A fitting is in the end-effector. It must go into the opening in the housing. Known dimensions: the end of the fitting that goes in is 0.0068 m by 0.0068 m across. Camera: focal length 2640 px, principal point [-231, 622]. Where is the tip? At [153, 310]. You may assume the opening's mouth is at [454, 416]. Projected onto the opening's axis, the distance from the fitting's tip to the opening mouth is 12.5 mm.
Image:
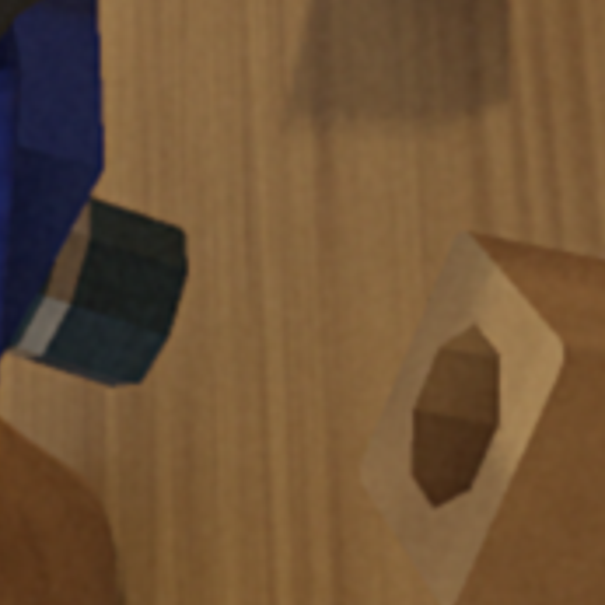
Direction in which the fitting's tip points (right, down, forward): [0.94, 0.28, 0.19]
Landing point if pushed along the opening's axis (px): [423, 363]
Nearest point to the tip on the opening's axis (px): [176, 363]
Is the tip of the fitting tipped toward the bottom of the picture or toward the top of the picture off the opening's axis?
Down
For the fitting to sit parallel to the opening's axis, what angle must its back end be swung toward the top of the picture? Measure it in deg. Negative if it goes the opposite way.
-7
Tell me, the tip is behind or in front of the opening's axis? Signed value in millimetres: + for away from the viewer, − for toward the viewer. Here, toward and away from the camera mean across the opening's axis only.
3.9
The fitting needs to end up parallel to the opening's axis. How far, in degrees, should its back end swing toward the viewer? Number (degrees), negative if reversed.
3
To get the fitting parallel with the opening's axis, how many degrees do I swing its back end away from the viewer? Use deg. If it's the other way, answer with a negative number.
-3
